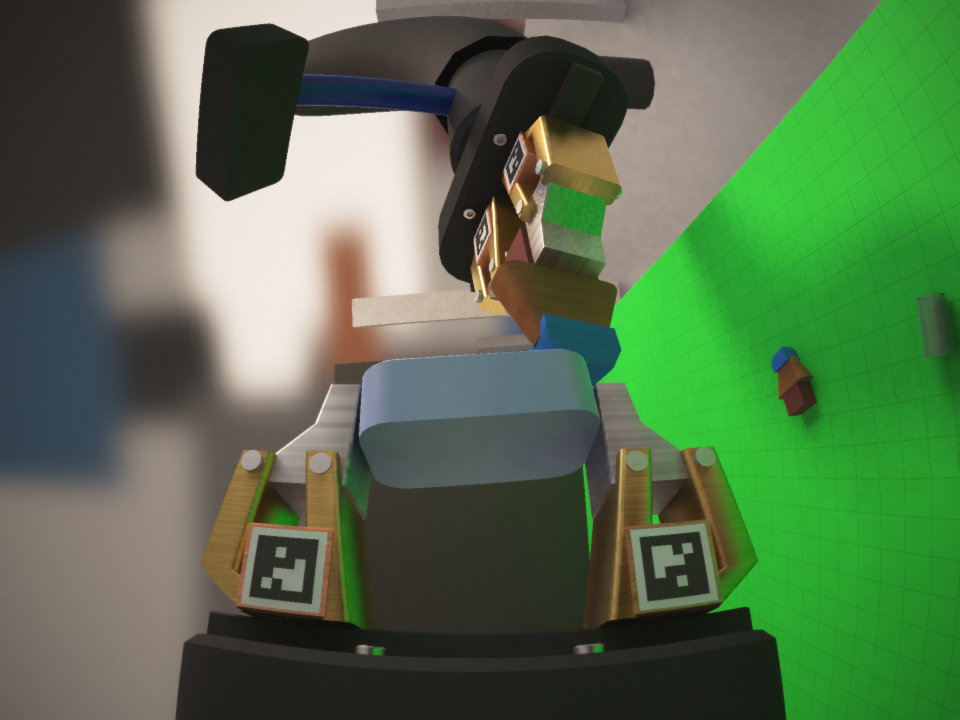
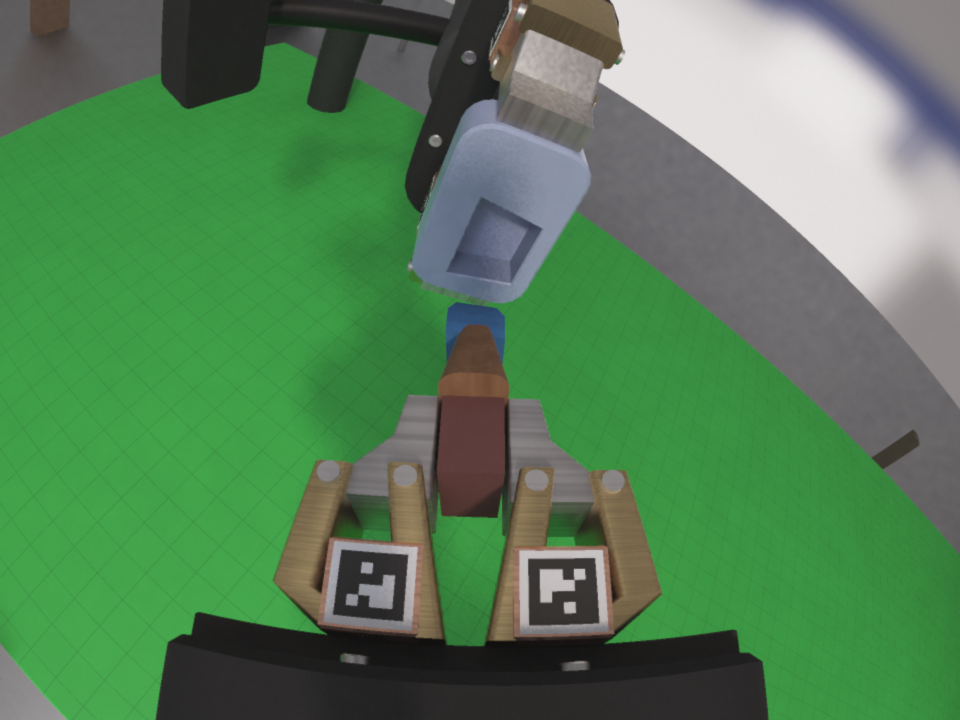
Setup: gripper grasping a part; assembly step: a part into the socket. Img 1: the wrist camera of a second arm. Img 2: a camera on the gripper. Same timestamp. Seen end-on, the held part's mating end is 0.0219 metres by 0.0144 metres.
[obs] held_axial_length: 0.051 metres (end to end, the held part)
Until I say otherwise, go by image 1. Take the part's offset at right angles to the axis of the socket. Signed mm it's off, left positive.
-19.8 mm
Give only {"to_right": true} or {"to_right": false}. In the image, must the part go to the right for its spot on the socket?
{"to_right": false}
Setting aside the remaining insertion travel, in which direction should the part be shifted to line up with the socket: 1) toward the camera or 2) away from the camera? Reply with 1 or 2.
1
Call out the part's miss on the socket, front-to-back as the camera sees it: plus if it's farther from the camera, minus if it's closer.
+7.2 mm
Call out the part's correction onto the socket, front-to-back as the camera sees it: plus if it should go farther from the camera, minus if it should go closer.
-7.2 mm
